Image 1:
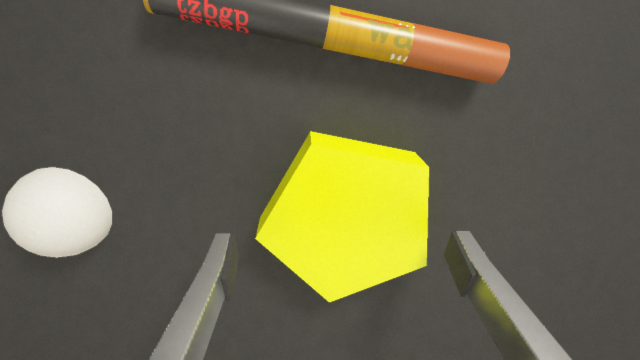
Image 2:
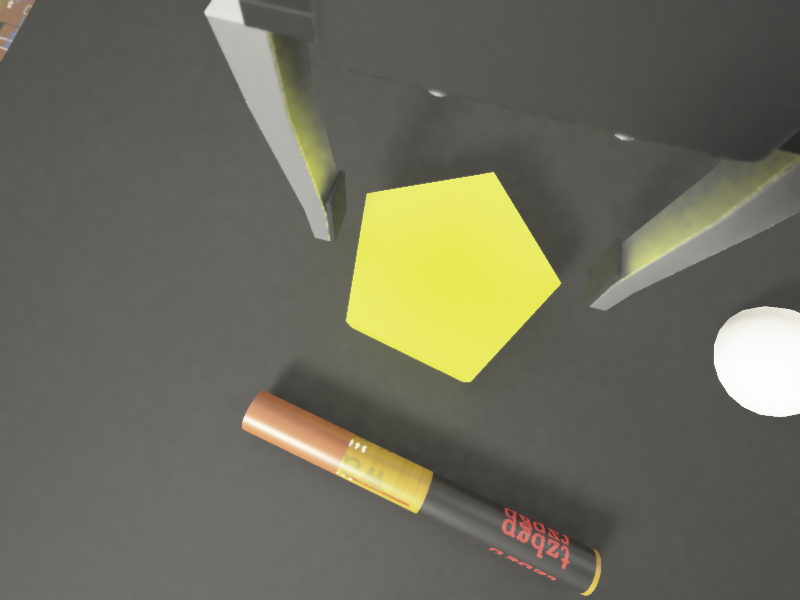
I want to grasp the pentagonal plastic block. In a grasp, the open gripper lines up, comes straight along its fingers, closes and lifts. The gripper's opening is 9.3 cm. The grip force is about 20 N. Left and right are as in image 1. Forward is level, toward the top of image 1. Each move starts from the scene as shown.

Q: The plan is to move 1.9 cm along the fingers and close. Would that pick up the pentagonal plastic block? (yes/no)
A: yes

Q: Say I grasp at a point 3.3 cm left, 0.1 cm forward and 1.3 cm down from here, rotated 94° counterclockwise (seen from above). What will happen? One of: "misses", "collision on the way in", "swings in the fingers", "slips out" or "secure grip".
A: slips out

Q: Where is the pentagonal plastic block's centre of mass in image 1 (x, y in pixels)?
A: [348, 217]

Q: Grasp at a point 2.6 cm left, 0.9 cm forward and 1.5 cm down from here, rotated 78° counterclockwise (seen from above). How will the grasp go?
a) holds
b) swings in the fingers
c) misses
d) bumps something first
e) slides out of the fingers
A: a

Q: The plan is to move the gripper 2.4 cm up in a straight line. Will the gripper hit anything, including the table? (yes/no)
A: no

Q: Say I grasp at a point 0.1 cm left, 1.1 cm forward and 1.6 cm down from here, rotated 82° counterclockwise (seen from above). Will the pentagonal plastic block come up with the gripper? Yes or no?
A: No

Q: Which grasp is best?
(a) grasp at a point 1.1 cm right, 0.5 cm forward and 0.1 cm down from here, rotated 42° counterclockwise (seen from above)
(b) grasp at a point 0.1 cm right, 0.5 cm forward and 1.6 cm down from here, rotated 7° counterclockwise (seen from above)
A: (b)

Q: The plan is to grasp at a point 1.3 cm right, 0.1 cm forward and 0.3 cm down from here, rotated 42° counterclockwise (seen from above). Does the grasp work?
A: No

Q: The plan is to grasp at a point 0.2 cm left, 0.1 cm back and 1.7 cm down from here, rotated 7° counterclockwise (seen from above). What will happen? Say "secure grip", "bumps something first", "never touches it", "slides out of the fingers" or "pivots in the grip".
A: secure grip

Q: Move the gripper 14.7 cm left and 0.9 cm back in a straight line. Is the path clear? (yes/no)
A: yes
